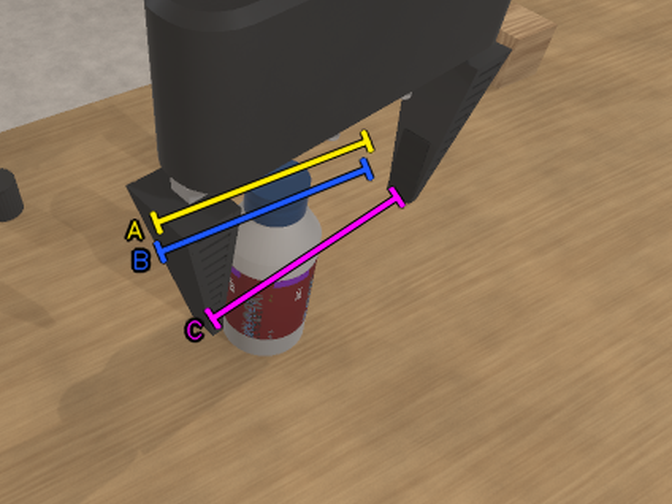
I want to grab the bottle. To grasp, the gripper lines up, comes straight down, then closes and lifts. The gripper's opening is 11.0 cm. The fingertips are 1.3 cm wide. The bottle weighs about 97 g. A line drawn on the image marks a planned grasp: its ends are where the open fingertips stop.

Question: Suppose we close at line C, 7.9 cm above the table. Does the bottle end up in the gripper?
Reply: No
